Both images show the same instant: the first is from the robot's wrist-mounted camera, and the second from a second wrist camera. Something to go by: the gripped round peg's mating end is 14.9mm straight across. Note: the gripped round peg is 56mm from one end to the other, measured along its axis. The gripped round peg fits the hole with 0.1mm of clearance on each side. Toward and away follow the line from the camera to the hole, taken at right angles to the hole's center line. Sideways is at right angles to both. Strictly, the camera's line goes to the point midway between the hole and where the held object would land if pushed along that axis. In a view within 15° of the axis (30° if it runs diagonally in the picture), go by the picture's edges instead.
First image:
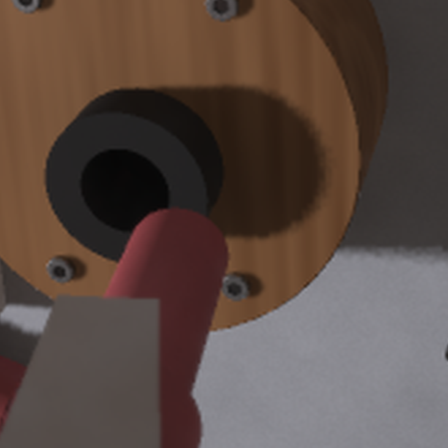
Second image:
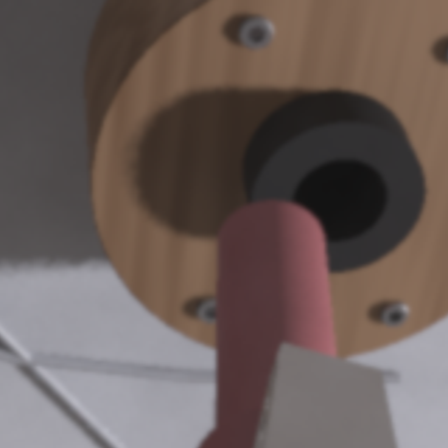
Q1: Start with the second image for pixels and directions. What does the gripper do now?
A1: Swing the gripped round peg's tail end 7° to the right, pivoting on its tip. Shift the gripped round peg 11.6 mm to the right and 7.0 mm away from the viewer. Then push it straight in.
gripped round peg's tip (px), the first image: [179, 253]
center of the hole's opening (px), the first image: [124, 191]
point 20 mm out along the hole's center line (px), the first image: [80, 253]
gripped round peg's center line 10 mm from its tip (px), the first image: [166, 286]
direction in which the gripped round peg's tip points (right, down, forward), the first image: [0.14, -0.41, 0.90]
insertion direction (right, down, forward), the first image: [0.26, -0.45, 0.86]
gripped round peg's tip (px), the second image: [270, 244]
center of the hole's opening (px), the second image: [340, 201]
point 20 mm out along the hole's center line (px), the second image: [367, 278]
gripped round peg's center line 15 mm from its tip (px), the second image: [274, 314]
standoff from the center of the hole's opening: 15.0 mm
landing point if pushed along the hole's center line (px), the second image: [255, 187]
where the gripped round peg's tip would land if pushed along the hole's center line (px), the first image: [205, 206]
